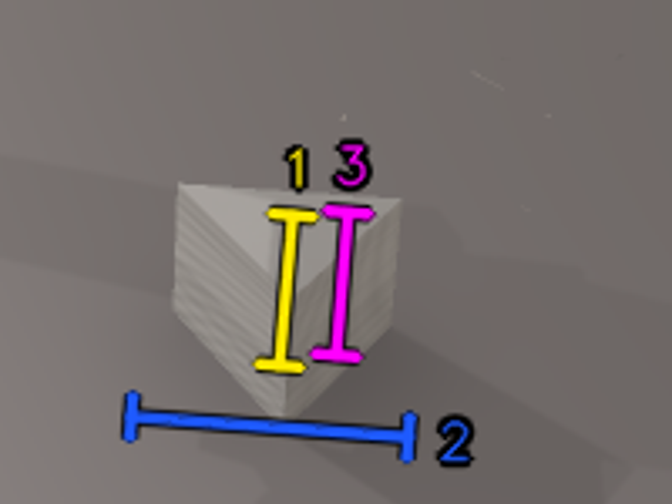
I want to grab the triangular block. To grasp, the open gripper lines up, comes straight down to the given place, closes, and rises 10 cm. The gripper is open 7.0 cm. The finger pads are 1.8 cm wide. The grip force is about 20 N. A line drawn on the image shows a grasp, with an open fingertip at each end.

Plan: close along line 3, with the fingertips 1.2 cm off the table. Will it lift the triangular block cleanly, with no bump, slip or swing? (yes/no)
no
